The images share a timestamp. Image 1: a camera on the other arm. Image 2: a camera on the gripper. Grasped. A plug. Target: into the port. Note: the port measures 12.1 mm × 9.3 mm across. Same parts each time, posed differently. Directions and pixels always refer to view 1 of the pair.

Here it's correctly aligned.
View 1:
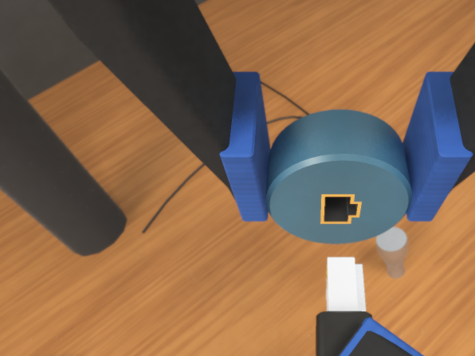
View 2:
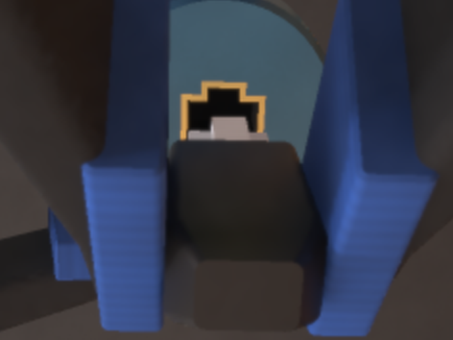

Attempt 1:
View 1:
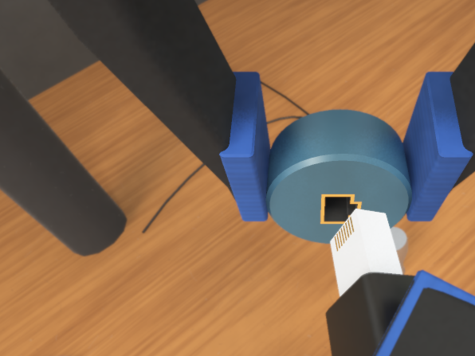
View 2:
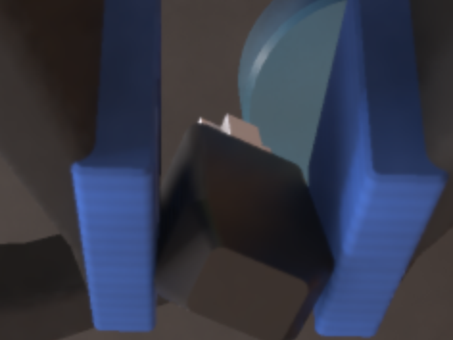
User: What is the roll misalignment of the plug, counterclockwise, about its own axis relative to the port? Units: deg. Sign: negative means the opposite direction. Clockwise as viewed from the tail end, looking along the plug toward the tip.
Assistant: -23
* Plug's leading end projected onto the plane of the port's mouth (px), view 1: [350, 145]

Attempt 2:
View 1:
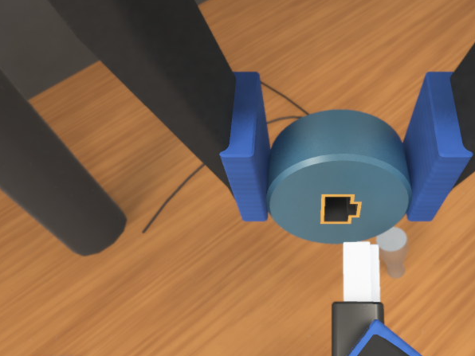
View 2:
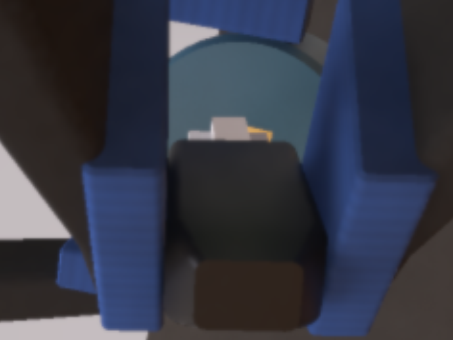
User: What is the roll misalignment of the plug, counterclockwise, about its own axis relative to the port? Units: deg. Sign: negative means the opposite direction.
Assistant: 7
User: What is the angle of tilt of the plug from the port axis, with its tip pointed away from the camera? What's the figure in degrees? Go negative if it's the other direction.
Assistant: -19
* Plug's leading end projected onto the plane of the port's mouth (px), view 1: [354, 209]
